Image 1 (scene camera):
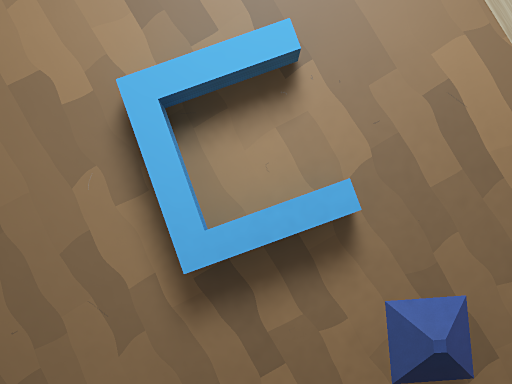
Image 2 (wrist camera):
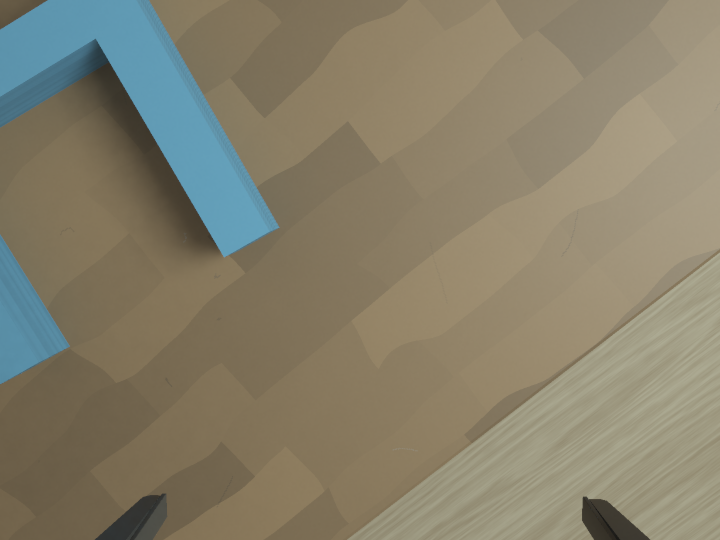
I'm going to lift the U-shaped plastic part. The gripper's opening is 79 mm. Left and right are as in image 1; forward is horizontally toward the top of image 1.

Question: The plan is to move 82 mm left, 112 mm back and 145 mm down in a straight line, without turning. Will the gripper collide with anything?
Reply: Yes
